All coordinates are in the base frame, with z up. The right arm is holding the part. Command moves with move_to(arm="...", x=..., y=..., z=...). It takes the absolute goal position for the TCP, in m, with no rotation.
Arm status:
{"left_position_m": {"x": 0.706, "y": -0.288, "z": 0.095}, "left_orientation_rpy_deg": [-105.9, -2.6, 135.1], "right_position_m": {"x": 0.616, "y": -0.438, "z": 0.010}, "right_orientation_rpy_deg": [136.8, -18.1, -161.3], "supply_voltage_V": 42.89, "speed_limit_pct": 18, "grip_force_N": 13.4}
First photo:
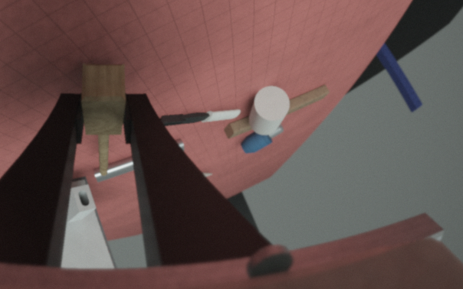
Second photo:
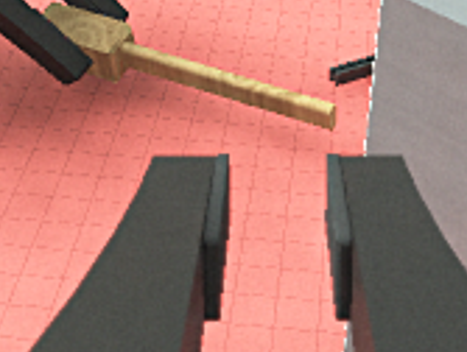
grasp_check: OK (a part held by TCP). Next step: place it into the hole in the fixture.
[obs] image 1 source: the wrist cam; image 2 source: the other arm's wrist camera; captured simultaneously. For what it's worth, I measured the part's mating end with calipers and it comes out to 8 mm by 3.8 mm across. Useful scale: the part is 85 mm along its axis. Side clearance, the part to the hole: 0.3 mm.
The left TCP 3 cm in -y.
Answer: move_to(arm="left", x=0.706, y=-0.318, z=0.095)
